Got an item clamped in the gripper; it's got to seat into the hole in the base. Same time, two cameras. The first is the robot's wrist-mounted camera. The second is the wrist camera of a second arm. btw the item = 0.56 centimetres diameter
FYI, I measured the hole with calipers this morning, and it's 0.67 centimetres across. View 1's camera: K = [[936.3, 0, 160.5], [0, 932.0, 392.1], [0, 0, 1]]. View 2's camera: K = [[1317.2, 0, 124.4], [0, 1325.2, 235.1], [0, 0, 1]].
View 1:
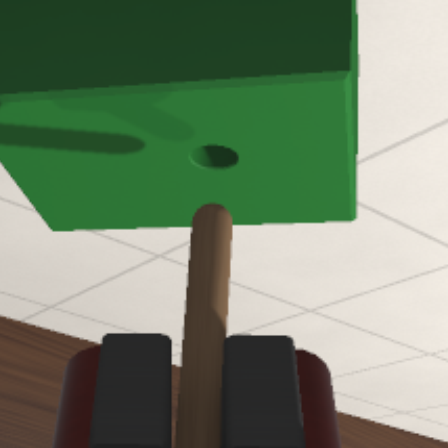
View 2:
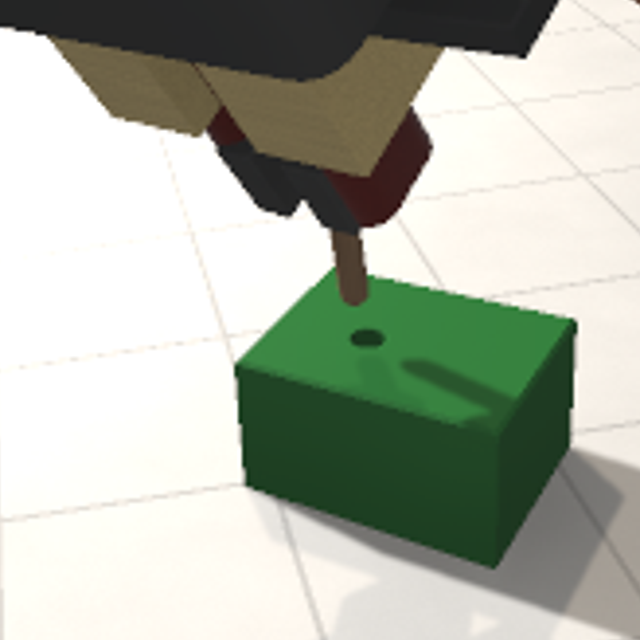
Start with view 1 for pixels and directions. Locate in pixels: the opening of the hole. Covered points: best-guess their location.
(213,158)
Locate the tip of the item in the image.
(213,207)
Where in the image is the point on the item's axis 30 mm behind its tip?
(200,406)
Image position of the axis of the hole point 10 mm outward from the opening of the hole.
(210,221)
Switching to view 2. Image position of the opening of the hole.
(368,338)
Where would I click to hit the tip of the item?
(356,302)
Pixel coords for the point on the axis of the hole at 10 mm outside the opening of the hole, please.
(367,292)
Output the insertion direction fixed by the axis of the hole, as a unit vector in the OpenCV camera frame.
[0.11, 0.88, 0.46]
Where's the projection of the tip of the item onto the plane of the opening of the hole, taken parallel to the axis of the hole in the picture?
(357,344)
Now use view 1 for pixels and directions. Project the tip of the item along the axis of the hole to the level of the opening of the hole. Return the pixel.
(216,147)
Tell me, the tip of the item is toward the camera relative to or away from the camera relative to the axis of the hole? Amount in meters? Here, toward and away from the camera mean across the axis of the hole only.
Toward, 0.0030 m
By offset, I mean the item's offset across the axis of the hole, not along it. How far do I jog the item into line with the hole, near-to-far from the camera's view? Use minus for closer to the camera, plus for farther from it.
+3.0 mm
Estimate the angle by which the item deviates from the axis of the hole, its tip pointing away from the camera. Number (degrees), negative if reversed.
+9
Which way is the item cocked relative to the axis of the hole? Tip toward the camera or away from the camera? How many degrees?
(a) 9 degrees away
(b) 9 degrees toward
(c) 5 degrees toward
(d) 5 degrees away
a
